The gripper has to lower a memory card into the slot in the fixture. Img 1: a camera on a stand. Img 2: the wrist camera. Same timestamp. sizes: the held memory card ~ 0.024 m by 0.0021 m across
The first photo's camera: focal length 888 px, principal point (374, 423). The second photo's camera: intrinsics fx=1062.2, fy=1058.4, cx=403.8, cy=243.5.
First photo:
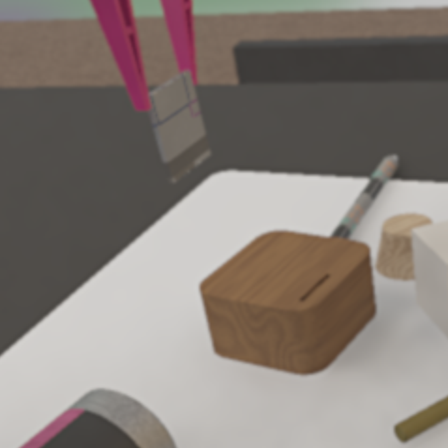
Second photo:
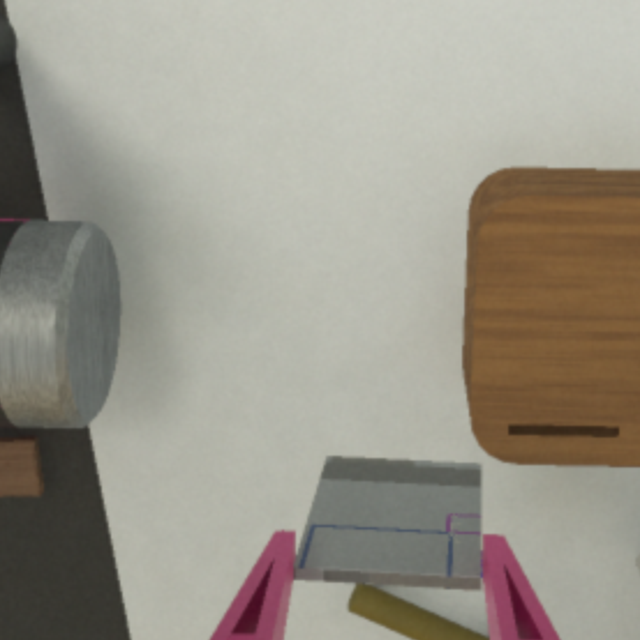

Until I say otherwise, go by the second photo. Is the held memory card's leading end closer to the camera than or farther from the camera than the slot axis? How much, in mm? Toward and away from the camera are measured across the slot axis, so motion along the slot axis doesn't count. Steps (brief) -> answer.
The second photo: leading end at (403, 465), slot at (563, 430)
The first photo: leading end at (190, 168), slot at (314, 287)
Let g be the gap along the axis, d the offset away from the second photo's camera, and s the offset to the right in the second photo
s ≈ -29.9 mm
In the second photo it looks -2.6 mm out along the axis: 0.44 g + 0.89 d + 0.13 s = -2.6
In the first photo it looks 49.6 mm out along the axis: 0.88 g - 0.17 d + 0.45 s = 49.6
Solving: g = 65.7 mm, d = -31.0 mm
Answer: 31.0 mm closer

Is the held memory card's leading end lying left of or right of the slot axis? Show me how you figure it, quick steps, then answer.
Leading end at (403, 465), slot at (563, 430)
Gap along the axis ≈ 65.6 mm
Pushed straight in, it lands at (403, 327)
Its miss has a component of 137.0 px left
Scale that way ≈ 4.59 px/mm
Offset = 137.0 / 4.59 = 29.8 mm
Answer: Left

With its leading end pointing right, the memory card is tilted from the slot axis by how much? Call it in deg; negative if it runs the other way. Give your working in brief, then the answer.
Leading end at (403, 465)
30 mm back along its center line: (388, 570)
If it were straight, that would be at (403, 570)
The difference has a component of 15.2 px left
At about 7.76 px/mm, that's 15.2 / 7.76 = 2.0 mm
Its tail end leans asin(2.0 / 30) = 4° that way, so its leading end points right
Answer: 4
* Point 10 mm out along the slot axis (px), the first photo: (311, 266)
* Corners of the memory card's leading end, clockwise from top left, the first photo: (169, 182), (206, 154), (210, 154), (173, 183)
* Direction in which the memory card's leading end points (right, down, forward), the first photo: [0.11, 0.75, 0.66]
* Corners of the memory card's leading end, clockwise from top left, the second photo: (326, 455), (481, 462), (480, 475), (326, 467)
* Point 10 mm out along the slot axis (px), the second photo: (570, 450)
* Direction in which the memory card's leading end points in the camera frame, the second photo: [0.06, -0.25, 0.97]
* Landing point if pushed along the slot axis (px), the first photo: (224, 319)

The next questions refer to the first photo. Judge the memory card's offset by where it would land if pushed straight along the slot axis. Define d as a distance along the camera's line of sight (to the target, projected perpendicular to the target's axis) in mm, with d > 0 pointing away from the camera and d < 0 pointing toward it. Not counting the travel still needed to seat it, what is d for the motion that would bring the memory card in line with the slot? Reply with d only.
14.5

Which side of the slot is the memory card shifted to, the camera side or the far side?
The camera side, 14.5 mm.
